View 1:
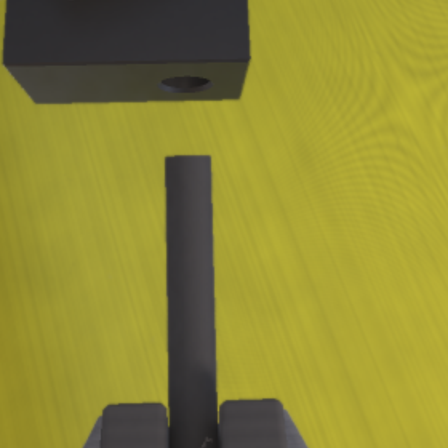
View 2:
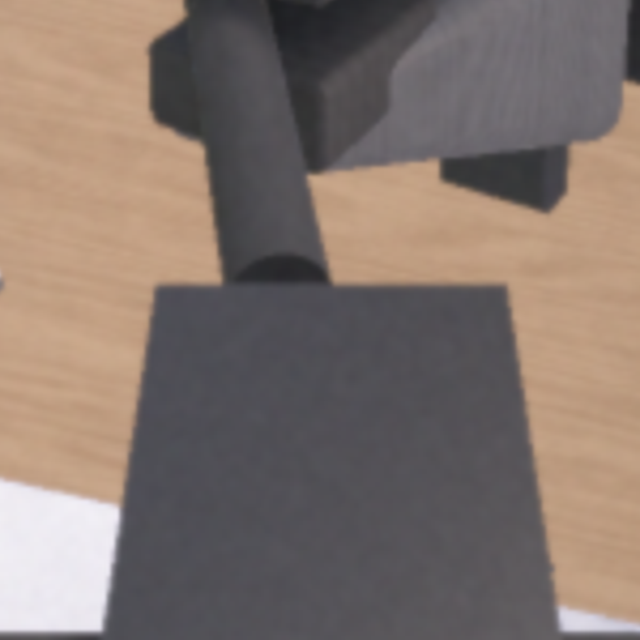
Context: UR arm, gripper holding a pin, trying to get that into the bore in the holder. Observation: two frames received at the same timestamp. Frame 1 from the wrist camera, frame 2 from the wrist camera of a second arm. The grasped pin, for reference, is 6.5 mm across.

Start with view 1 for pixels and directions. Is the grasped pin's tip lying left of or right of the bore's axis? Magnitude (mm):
0 mm
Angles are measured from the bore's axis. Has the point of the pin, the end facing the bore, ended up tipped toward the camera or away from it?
Toward the camera
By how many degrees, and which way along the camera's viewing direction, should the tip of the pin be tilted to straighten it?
8° away from the camera
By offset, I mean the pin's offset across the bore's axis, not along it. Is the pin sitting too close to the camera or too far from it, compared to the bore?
Too far
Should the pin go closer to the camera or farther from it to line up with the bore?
Closer
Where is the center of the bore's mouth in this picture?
(185,85)
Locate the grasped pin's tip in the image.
(187,156)
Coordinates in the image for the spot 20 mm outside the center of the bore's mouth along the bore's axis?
(188,229)
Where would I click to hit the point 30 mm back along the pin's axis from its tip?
(192,382)
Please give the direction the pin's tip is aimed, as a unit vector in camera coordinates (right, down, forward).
[-0.02, -0.99, 0.16]
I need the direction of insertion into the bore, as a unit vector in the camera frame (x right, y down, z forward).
[-0.03, -0.96, 0.29]
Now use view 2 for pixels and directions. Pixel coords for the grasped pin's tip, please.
(280,301)
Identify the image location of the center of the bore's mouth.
(321,413)
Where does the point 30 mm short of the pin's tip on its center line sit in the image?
(235,60)
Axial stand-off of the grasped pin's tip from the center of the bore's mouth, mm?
10 mm
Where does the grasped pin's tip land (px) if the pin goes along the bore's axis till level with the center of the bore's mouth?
(275,410)
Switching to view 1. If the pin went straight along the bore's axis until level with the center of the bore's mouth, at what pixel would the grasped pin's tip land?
(186,90)
